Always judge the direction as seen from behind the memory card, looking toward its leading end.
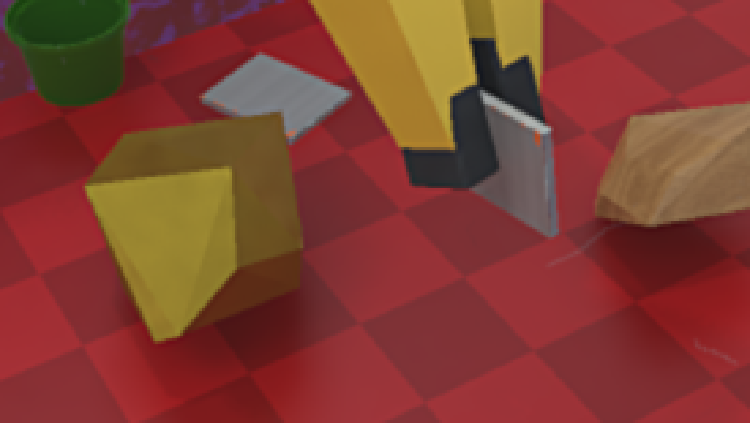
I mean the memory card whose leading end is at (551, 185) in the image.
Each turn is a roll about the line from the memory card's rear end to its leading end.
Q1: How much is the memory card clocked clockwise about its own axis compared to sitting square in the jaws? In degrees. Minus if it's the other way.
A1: 11
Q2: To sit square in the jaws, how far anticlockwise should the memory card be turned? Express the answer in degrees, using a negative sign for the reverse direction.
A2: 11
